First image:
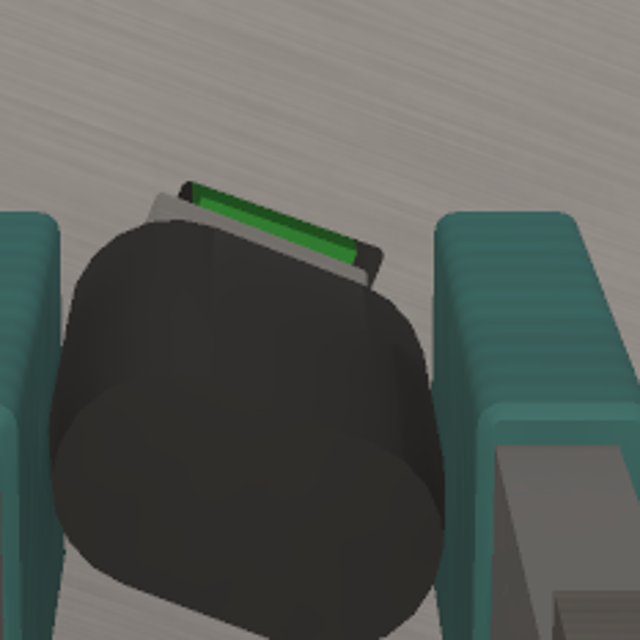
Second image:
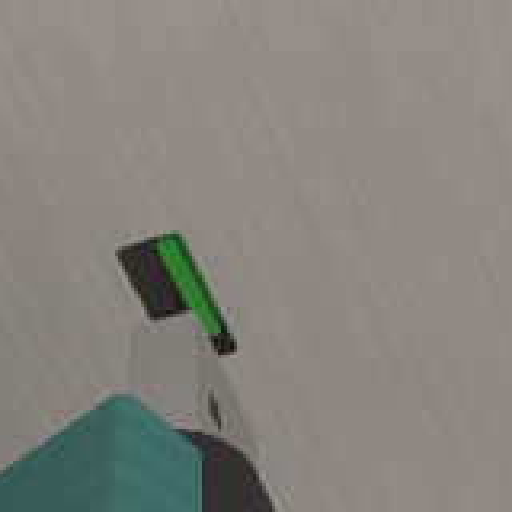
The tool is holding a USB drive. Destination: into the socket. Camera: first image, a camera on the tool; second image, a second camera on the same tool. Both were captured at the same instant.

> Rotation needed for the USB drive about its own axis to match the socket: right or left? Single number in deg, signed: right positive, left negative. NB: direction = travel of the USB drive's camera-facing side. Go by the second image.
-1.2
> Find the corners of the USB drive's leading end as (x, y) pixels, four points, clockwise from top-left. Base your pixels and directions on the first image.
(158, 189), (367, 270), (335, 344), (127, 264)
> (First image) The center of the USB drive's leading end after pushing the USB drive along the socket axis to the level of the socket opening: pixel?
(240, 207)
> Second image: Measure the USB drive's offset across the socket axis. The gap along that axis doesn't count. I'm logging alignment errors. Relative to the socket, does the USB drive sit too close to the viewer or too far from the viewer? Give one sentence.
It sits too close to the viewer.
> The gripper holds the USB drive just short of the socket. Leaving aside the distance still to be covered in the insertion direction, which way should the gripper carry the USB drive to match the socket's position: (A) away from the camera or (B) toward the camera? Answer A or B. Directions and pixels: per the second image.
A
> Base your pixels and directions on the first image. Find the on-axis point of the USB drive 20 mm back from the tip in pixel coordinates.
(247, 406)
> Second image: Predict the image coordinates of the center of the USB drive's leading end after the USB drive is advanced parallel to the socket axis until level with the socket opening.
(190, 268)
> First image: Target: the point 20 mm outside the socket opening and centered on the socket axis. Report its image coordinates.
(288, 377)
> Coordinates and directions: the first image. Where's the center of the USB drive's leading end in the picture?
(247, 267)
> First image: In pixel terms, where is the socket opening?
(270, 253)
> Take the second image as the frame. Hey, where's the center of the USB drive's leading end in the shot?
(194, 382)
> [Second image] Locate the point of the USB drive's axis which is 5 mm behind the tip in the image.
(194, 440)
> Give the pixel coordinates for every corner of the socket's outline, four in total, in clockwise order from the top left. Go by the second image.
(113, 250), (178, 229), (239, 350), (177, 370)
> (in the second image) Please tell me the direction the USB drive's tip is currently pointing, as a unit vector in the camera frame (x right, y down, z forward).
[0.00, -0.43, 0.90]
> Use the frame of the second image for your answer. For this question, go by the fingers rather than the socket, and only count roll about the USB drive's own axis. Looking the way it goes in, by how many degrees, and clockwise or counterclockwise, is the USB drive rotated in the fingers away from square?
It's rotated 22.1° clockwise away from square.
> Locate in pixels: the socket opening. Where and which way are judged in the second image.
(177, 301)
